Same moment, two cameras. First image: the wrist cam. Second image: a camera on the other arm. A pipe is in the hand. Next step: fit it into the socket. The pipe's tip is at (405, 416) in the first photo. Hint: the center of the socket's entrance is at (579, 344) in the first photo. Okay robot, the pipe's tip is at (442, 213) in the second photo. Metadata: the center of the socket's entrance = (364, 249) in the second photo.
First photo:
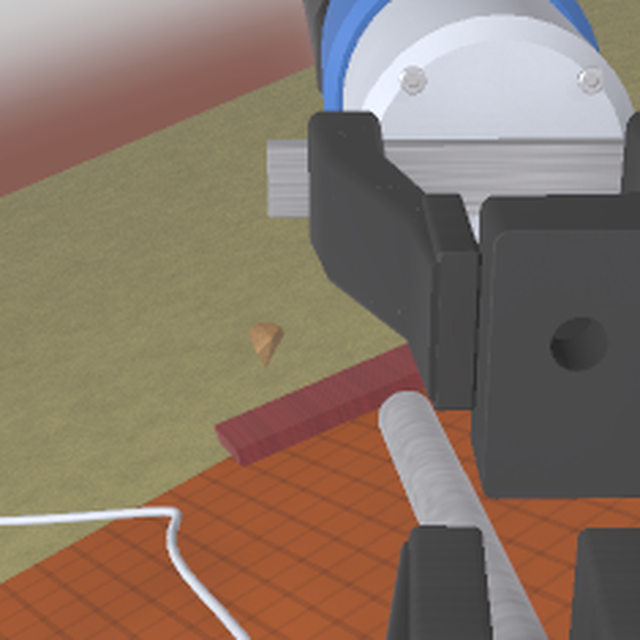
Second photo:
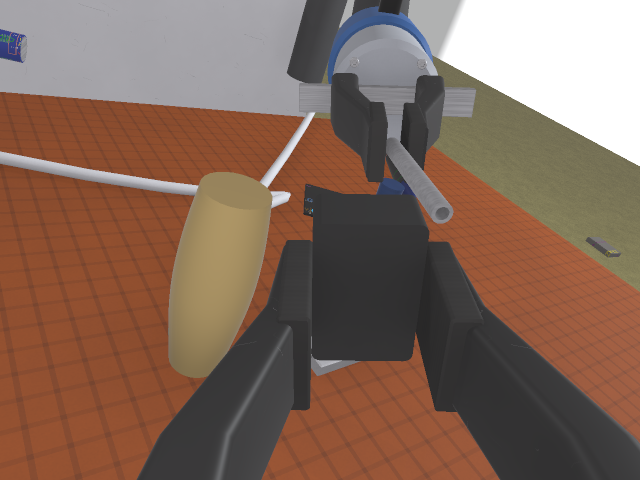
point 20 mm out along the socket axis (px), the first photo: (607, 407)
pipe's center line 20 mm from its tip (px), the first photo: (441, 495)
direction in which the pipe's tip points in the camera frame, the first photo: [-0.18, -0.47, 0.86]
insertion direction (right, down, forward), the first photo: [-0.05, -0.48, 0.88]
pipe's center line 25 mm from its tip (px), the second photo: (417, 180)
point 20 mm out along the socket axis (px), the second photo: (359, 214)
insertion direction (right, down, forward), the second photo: [0.00, 0.50, -0.87]
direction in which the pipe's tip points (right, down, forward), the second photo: [0.13, 0.50, -0.86]
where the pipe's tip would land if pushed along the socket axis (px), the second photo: (459, 251)
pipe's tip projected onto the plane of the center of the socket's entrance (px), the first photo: (395, 347)
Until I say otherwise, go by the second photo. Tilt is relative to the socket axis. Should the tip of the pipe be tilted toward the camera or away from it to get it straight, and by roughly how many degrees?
Toward the camera, 3°
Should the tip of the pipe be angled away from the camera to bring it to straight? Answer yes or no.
no
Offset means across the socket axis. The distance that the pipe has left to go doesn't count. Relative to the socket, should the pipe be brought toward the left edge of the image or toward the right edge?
It should be brought toward the left edge.
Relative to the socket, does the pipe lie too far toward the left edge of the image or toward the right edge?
It lies too far toward the right edge.
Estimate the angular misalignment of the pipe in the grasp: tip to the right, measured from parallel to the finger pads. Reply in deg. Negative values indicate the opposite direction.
+11
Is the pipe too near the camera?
No
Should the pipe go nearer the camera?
Yes
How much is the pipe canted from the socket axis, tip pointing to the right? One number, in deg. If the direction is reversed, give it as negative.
+7
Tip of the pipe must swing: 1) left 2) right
1
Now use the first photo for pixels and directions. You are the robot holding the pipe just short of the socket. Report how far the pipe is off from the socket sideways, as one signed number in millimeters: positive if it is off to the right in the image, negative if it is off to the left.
-23.7 mm
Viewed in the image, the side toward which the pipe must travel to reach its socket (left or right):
Right
